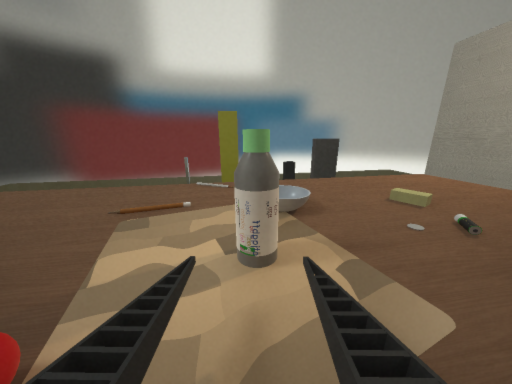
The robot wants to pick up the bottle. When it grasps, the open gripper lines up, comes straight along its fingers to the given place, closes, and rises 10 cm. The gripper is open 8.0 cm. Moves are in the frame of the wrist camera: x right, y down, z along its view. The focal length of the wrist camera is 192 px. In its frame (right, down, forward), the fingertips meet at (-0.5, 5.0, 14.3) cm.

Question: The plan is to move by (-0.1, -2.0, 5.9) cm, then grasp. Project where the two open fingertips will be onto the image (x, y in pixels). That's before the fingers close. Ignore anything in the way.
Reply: (212, 220) and (288, 220)

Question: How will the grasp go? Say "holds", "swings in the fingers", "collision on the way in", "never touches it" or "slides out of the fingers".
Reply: slides out of the fingers

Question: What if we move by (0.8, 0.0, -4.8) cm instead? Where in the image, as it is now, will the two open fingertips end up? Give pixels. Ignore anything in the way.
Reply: (180, 292) and (342, 294)

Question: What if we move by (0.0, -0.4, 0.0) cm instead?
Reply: (195, 254) and (303, 254)

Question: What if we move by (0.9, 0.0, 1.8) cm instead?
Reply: (212, 251) and (308, 252)

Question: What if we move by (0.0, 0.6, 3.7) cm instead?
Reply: (207, 251) and (292, 251)
